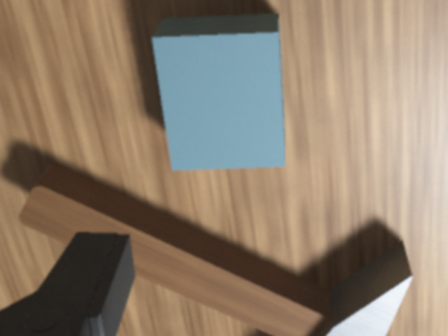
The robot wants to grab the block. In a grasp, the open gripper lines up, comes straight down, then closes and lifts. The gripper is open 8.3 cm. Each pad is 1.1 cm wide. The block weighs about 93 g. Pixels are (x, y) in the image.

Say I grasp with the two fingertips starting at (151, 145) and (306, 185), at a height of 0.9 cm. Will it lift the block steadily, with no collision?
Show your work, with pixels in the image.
Way in: clear.
The fingers overlap it by 1.9 cm from their tips.
They meet a corner or a slope.
That's too steep for friction to hold.
Answer: No
